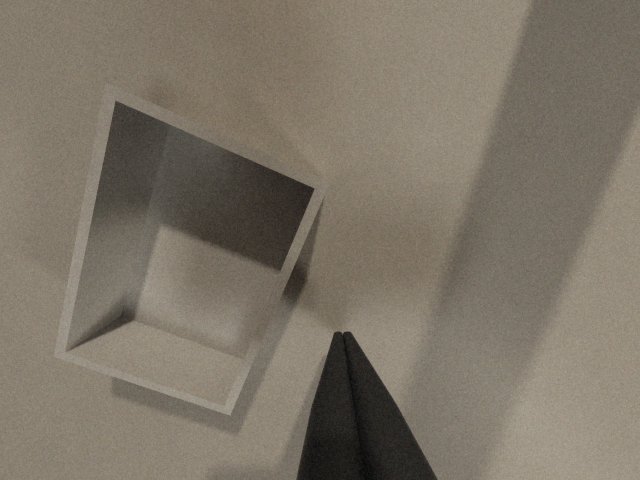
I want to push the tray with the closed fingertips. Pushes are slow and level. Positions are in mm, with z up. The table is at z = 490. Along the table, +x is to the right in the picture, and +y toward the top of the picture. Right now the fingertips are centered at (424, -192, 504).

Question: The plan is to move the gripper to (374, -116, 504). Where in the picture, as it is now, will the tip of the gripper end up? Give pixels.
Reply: (225, 186)

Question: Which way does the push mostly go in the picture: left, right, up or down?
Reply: up

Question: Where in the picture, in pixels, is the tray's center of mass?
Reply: (204, 261)

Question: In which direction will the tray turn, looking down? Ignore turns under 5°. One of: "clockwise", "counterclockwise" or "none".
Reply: counterclockwise
